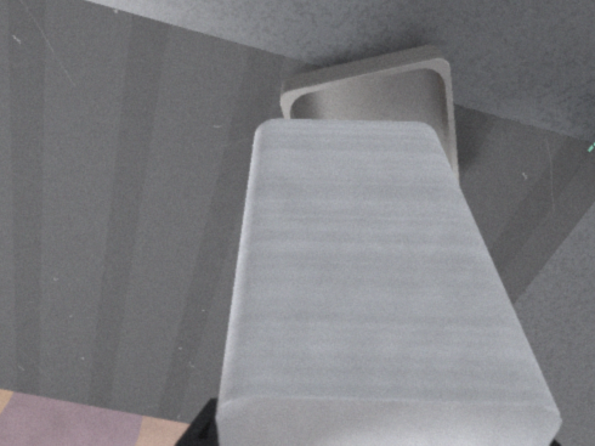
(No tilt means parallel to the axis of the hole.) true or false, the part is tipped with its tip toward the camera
true
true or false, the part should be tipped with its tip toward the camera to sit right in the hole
false
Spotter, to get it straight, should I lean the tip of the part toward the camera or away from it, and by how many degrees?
Away from the camera, 3°
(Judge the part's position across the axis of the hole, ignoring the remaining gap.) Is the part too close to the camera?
Yes.
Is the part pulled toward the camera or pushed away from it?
pulled
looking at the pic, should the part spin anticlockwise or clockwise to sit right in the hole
anticlockwise
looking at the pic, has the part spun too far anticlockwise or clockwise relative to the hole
clockwise
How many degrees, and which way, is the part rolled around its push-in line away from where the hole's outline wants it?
15° clockwise.
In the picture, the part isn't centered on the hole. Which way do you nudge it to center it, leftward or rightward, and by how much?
Rightward, 15.8 mm
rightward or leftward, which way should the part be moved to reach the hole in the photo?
rightward
